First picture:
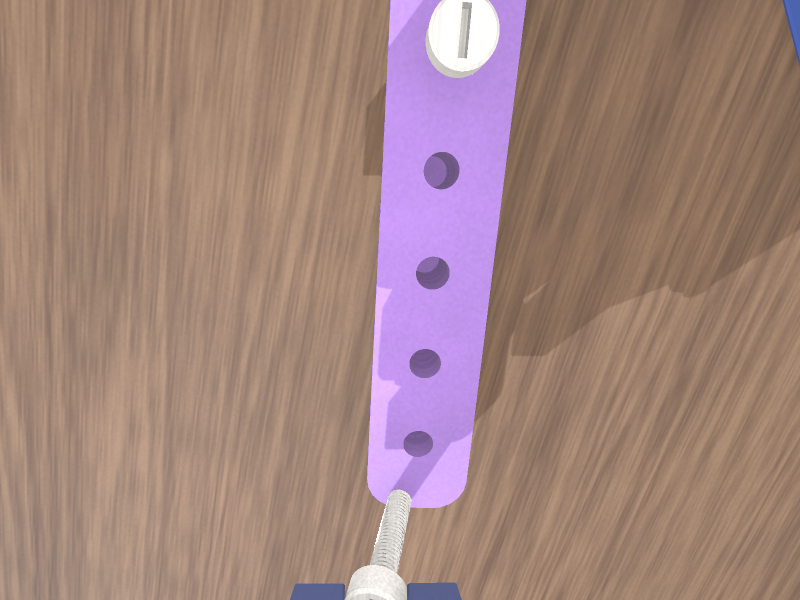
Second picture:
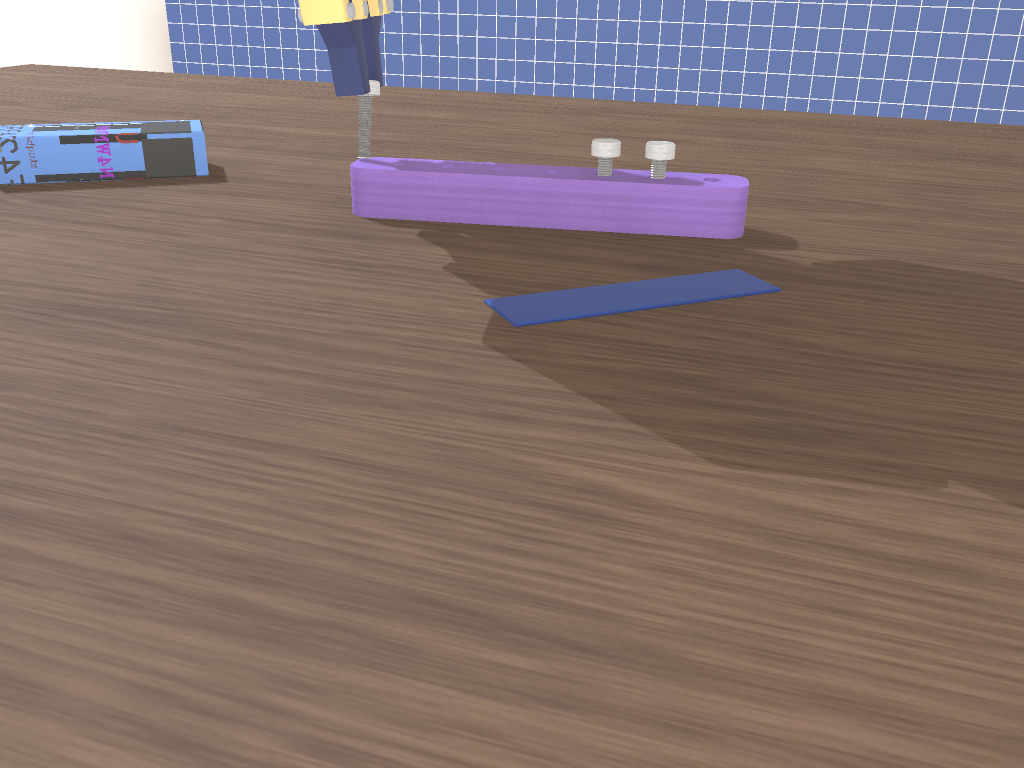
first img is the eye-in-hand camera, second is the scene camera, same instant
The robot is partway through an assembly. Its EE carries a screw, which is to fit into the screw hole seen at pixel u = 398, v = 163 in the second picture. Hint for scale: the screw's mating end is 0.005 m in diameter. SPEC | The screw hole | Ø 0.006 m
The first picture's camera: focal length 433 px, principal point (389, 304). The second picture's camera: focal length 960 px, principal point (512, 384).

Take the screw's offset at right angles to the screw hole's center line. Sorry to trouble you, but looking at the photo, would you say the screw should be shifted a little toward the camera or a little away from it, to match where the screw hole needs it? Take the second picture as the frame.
toward
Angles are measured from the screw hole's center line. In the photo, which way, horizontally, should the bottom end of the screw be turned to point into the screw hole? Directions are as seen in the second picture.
Right
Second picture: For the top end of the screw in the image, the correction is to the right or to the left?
left
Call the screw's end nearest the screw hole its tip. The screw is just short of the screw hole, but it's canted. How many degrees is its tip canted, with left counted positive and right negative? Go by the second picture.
+3°
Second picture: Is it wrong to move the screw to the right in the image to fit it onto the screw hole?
No
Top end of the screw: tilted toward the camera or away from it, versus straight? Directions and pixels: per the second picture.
Away
